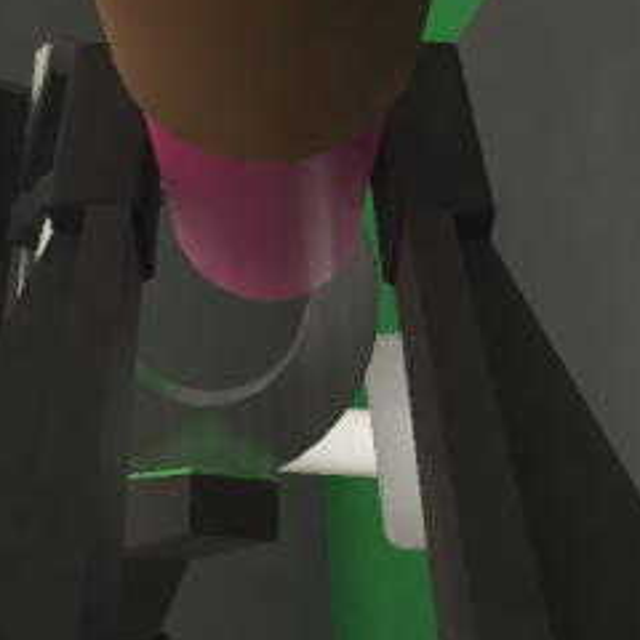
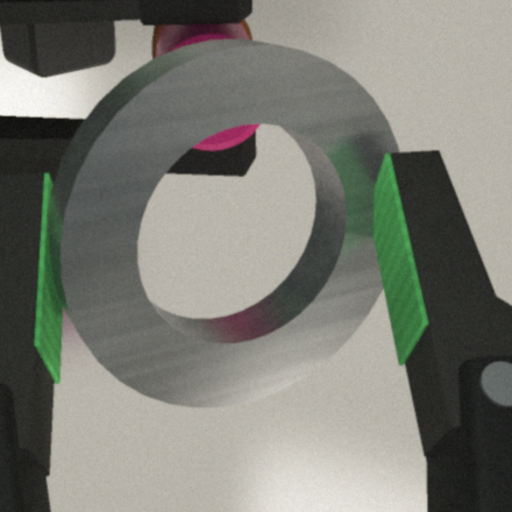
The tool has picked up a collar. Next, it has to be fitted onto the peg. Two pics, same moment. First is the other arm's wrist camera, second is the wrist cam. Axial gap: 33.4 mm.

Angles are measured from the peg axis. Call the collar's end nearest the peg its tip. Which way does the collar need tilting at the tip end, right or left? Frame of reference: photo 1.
Right
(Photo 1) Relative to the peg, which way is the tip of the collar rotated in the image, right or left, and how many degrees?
Left, 4.2 degrees
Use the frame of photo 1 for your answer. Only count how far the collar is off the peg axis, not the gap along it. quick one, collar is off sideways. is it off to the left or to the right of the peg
to the left
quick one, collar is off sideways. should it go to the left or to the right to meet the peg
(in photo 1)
to the right
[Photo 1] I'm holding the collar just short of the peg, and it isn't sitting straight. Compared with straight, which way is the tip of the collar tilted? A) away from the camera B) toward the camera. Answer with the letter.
B
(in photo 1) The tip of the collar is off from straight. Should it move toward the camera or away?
away
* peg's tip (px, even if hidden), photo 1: (265, 205)
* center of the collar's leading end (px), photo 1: (202, 288)
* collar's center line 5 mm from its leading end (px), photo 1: (205, 283)
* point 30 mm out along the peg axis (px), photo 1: (266, 277)
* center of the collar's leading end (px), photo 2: (221, 219)
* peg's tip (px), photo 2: (212, 96)
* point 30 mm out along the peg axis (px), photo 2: (223, 148)
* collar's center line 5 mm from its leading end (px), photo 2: (237, 231)
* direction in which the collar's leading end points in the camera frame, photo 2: [-0.37, -0.28, 0.89]
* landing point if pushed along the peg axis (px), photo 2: (210, 146)
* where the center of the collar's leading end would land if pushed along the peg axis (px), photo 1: (184, 211)
